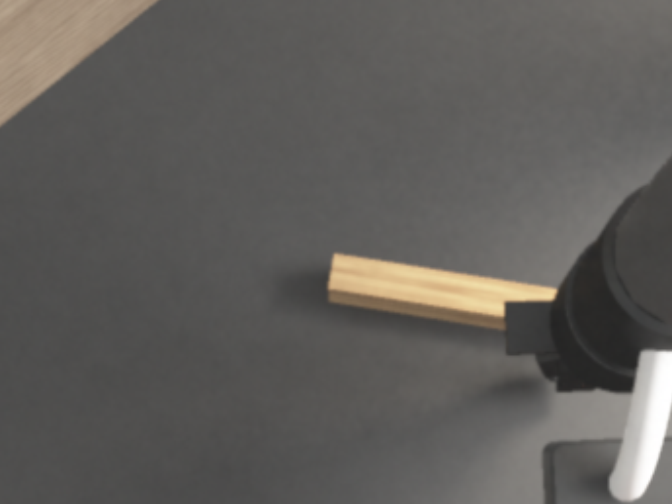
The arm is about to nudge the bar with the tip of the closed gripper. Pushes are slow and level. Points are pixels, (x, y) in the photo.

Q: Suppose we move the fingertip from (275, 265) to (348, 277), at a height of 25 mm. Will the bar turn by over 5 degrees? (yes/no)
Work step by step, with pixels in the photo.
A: In the photo, it goes mostly right.
The center of mass is at (455, 298). Projected to the push's height, it's at (457, 294).
The push's line passes through the center of mass.
Pushing right, through the center of mass, slides it with almost no turn.
Answer: no
